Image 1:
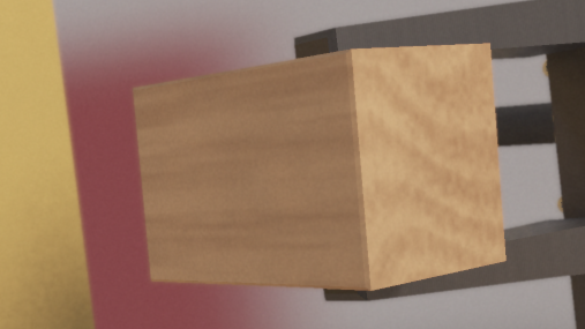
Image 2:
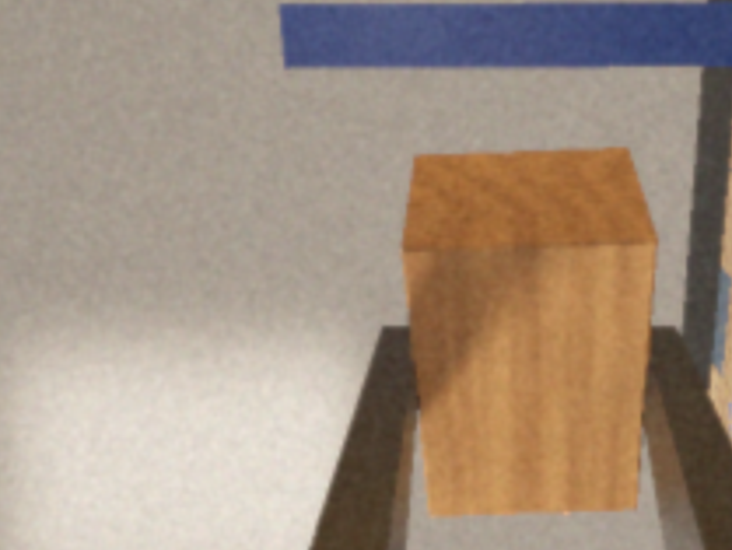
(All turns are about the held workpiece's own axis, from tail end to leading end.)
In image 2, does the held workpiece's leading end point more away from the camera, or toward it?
Away
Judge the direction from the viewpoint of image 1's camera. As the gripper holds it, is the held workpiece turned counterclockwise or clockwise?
Clockwise
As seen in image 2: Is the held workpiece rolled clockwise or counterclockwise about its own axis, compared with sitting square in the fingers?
Counterclockwise
